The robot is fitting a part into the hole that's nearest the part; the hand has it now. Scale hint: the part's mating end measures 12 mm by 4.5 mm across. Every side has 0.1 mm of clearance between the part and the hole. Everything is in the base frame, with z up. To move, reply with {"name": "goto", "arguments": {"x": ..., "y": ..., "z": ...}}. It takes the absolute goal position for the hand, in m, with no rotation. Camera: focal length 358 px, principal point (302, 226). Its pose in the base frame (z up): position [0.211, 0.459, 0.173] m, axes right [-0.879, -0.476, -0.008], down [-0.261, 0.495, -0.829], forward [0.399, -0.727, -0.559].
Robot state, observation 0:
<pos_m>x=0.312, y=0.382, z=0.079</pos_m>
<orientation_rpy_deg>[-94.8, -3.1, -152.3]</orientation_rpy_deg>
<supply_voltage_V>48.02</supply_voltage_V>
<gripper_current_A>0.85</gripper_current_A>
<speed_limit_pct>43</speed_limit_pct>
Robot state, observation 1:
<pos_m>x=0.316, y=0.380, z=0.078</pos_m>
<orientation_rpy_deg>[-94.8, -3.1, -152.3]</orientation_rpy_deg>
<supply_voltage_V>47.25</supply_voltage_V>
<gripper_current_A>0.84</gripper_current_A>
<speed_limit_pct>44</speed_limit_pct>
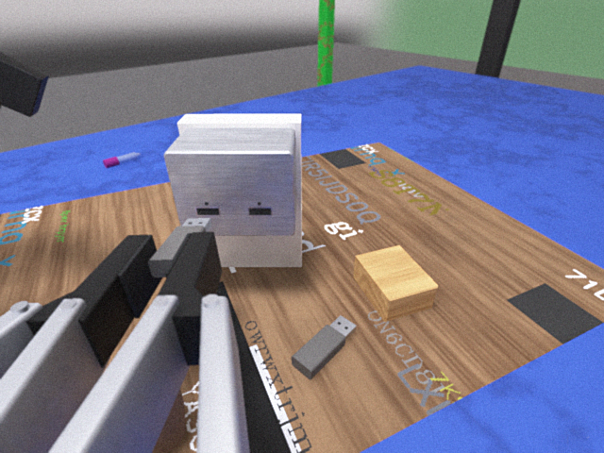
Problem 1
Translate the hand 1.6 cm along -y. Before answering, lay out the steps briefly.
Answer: Now at x=0.316, y=0.380, z=0.078
Move by x=0.000, y=-0.016, z=0.000
x: 0.316 + 0.000 = 0.316
y: 0.380 - 0.016 = 0.364
z: 0.078 + 0.000 = 0.078
Final answer: {"name": "goto", "arguments": {"x": 0.316, "y": 0.364, "z": 0.078}}
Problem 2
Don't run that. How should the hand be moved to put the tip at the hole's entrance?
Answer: {"name": "goto", "arguments": {"x": 0.324, "y": 0.366, "z": 0.074}}
